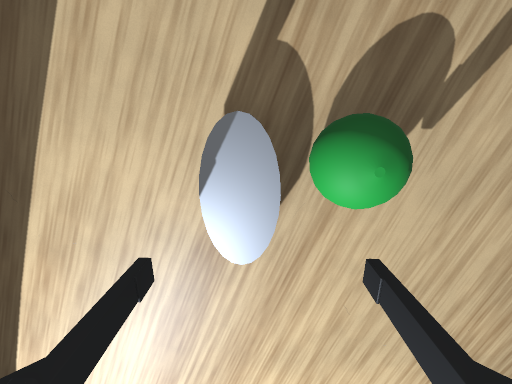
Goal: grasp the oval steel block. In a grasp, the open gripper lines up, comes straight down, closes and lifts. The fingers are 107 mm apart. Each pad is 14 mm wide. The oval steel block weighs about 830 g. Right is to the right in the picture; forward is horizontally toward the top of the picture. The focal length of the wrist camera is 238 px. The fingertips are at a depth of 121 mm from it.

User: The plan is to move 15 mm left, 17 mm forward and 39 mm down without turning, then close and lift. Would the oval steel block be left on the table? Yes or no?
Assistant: No

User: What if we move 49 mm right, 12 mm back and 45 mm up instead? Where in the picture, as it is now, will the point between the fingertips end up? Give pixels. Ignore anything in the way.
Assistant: (403, 381)

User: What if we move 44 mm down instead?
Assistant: (258, 230)

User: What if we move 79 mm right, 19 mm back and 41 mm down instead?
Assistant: (372, 258)

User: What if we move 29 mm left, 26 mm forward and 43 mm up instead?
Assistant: (163, 282)
